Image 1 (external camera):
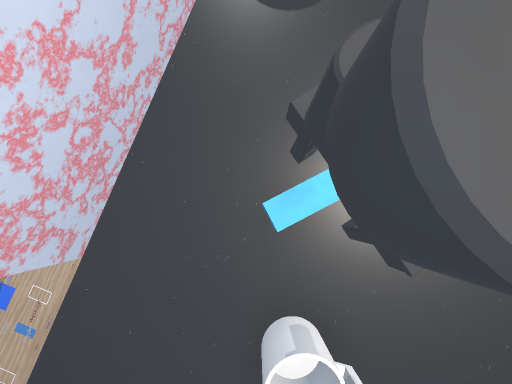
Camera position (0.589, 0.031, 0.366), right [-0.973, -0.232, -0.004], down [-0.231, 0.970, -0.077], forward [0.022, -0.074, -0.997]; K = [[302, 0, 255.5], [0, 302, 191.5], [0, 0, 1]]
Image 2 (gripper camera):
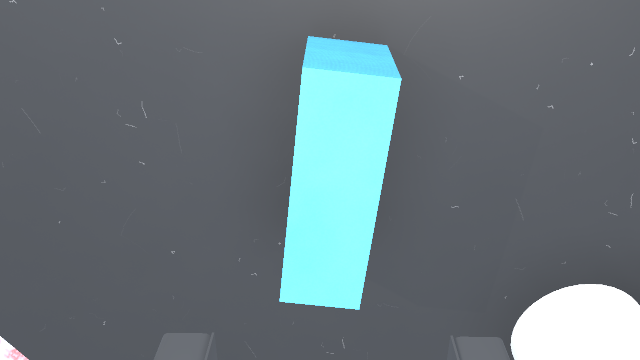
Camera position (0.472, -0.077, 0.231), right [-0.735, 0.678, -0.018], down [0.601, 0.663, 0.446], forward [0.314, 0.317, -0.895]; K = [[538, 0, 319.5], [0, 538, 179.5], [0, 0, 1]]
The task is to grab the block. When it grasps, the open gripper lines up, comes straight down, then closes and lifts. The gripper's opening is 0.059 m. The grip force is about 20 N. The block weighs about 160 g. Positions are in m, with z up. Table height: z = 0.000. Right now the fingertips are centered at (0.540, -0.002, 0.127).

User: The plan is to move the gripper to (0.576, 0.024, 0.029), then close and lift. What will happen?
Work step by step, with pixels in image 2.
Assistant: Open fingertips: (245, 266) and (375, 267)
Their height above the table: 0.029 m
Way in: clear.
The fingers overlap it by 0.022 m from their tips.
Width at the pads: 0.035 m
Once gripped, the pads press on it about 5° from head-on.
Weight: about 160 g
Center of mass: (333, 172), 0.047 m horizontally from the middle of where it's gripped
The pads can hold that.
Answer: It's held firmly, and lifts cleanly.

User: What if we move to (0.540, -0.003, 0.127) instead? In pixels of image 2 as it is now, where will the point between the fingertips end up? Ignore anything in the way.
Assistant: (327, 351)

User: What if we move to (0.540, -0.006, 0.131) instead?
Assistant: (319, 355)

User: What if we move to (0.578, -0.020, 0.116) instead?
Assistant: (189, 356)
